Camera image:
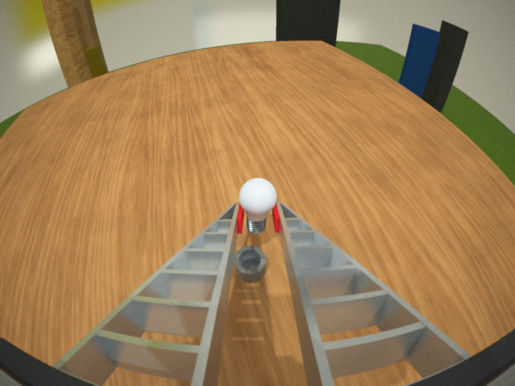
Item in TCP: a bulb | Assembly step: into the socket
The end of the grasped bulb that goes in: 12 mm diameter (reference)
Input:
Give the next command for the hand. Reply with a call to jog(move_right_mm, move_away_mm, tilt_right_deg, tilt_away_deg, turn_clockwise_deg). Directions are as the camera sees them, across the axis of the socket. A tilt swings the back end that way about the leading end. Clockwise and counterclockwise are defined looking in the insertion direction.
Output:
jog(-5.0, -18.0, -4, -7, 0)
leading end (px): [255, 227]
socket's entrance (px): [249, 259]
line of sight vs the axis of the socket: 25.7 deg
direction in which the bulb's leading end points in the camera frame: [-0.05, 0.75, 0.66]
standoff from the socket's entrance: 7.3 mm
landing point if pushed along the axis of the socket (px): [256, 233]
